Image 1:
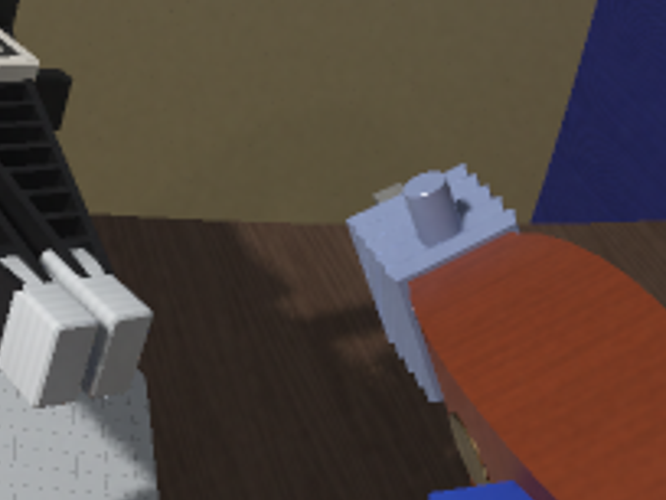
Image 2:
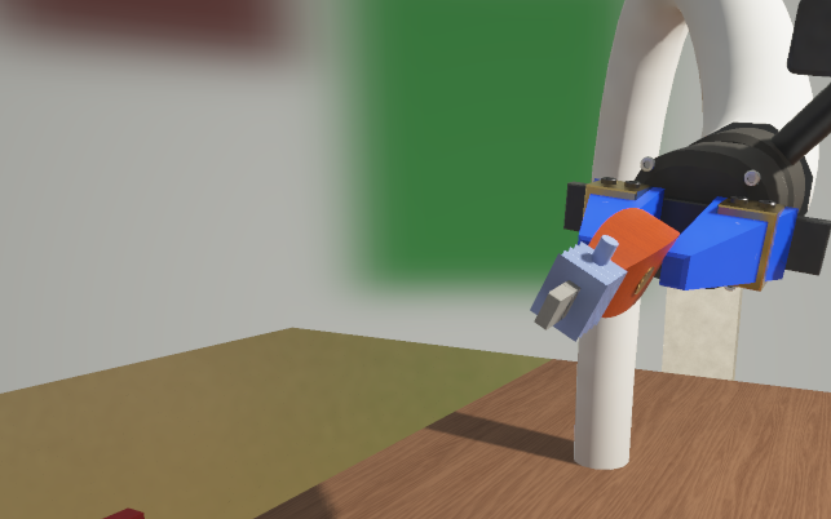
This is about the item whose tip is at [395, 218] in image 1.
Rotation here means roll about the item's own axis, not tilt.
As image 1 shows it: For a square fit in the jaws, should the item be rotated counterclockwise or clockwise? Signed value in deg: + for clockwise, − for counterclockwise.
22

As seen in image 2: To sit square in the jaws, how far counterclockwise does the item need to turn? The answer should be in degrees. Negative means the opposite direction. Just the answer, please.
22
